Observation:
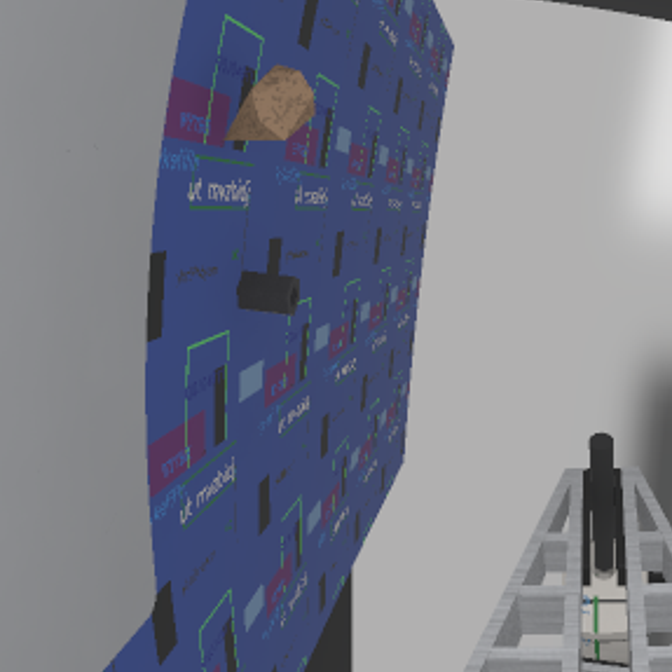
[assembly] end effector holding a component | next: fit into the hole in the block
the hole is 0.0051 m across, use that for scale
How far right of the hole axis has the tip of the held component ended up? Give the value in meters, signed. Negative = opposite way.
0.000

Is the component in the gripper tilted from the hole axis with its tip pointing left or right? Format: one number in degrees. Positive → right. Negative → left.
0

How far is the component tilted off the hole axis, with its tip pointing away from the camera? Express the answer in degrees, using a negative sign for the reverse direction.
-10

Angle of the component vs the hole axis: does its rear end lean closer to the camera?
No

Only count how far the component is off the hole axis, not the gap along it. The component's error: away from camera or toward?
Toward the camera.
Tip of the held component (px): (604, 562)
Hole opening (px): (603, 568)
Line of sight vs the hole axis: 25°
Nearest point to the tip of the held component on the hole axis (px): (603, 531)
